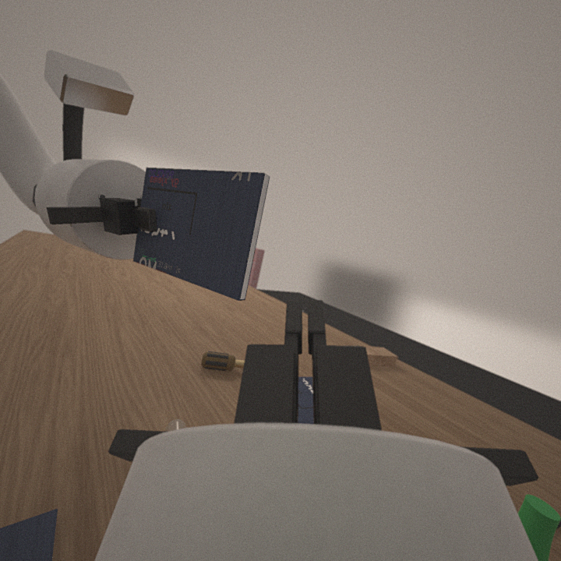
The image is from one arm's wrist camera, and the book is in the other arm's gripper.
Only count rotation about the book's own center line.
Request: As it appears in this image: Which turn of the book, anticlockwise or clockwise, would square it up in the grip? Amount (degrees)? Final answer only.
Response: 14.6° anticlockwise

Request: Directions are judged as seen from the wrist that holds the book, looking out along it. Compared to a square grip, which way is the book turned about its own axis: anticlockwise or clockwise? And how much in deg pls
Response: 14.6° anticlockwise

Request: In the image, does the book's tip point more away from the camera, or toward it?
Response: toward
